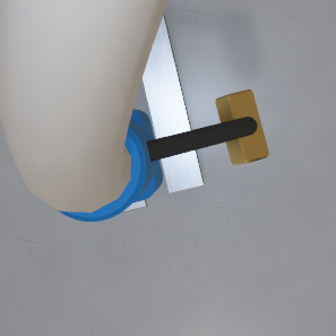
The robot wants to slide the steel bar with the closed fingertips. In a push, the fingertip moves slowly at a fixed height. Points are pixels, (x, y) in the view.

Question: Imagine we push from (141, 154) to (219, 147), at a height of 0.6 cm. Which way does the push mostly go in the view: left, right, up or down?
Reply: right

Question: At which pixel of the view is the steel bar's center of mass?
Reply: (165, 96)

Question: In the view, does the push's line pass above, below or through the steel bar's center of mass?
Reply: Below it

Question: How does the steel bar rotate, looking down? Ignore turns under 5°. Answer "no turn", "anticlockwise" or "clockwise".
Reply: anticlockwise
